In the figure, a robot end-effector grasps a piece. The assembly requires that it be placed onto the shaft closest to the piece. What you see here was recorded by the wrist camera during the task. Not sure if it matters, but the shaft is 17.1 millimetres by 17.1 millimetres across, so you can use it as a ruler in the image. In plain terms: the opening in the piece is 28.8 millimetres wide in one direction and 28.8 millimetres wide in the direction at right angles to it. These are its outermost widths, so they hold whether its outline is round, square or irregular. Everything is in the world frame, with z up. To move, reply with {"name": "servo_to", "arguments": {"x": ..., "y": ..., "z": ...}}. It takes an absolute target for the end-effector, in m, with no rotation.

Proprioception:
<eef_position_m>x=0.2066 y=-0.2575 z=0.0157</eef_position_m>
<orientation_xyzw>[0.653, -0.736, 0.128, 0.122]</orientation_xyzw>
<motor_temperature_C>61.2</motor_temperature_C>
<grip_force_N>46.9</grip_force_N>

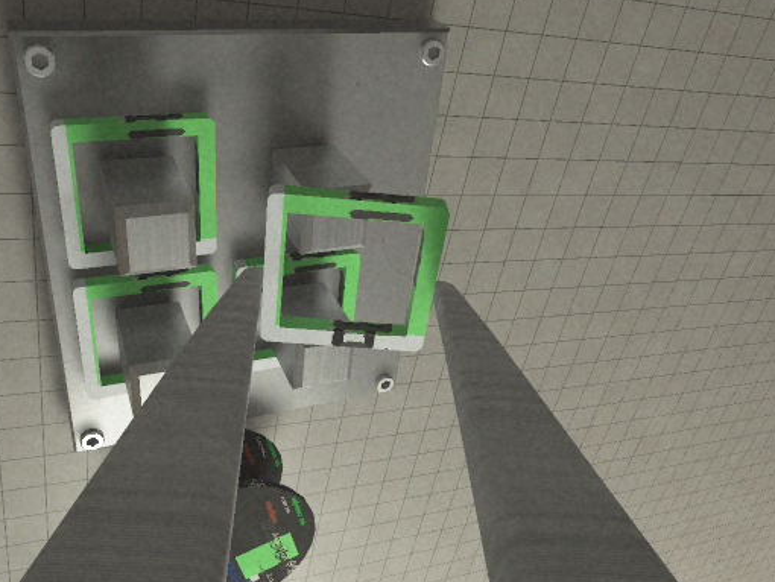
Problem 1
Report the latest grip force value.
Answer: 46.9 N
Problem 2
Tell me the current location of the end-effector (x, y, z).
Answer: x=0.2066 y=-0.2575 z=0.0157
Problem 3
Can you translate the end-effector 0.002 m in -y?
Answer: {"name": "servo_to", "arguments": {"x": 0.2066, "y": -0.2595, "z": 0.0157}}
